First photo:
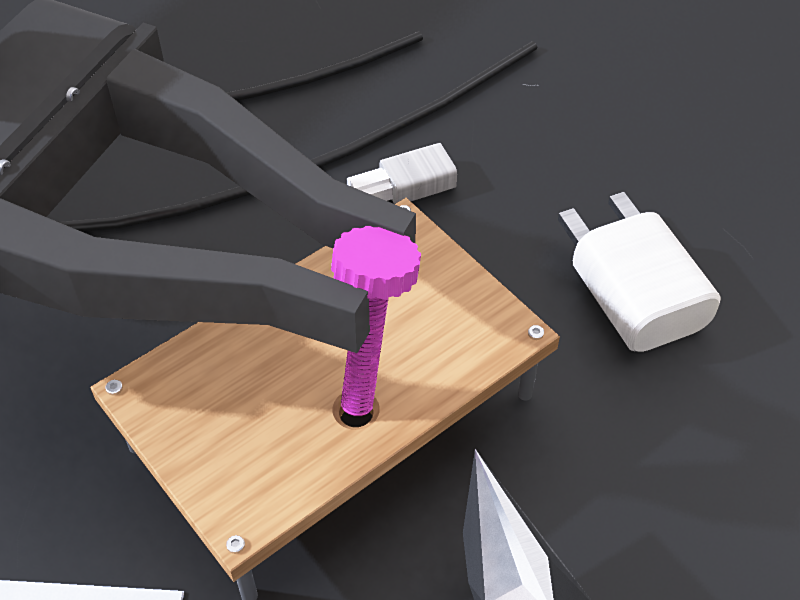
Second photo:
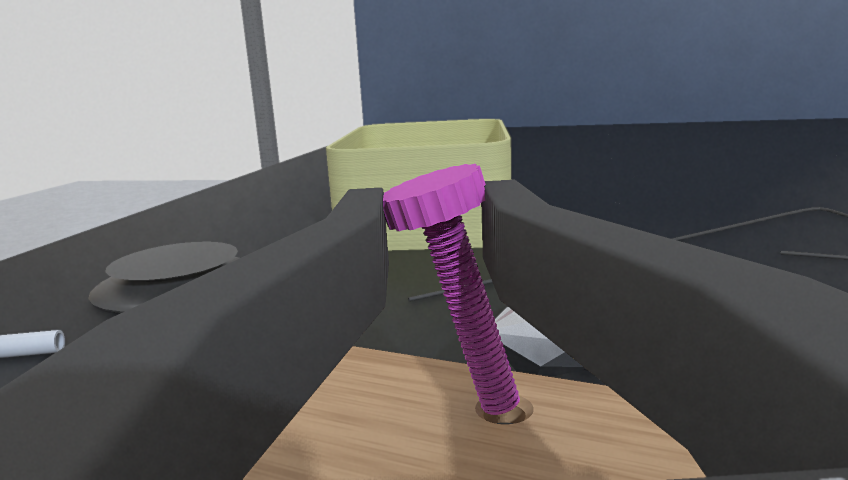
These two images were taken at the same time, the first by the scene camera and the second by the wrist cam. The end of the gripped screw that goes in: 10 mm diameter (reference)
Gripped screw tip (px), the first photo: [356, 405]
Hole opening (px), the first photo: [356, 409]
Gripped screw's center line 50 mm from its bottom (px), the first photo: [374, 276]
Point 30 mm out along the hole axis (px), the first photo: [353, 353]
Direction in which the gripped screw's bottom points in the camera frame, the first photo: [-0.12, 0.77, 0.62]
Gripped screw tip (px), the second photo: [501, 403]
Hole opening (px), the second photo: [504, 408]
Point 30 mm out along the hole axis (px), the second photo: [501, 295]
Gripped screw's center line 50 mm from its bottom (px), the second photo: [440, 217]
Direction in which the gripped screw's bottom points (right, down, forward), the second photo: [0.31, 0.91, 0.26]
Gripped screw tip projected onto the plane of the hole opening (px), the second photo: [501, 408]
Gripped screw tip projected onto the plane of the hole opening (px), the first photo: [356, 407]
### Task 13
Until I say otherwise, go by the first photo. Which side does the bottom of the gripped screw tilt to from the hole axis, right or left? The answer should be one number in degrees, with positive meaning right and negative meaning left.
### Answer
-7.6
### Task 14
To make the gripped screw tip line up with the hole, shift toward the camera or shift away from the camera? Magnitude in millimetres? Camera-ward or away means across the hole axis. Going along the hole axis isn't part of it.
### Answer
Toward, 1 mm
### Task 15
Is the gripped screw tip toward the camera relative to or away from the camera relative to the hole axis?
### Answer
Away
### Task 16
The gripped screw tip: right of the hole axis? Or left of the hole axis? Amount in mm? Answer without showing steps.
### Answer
0 mm
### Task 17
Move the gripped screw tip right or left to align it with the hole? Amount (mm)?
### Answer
0 mm
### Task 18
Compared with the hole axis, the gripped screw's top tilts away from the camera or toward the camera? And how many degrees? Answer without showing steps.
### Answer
Away, 12.9°
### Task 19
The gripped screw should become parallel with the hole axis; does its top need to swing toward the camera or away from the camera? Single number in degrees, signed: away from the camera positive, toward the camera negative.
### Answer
-12.9
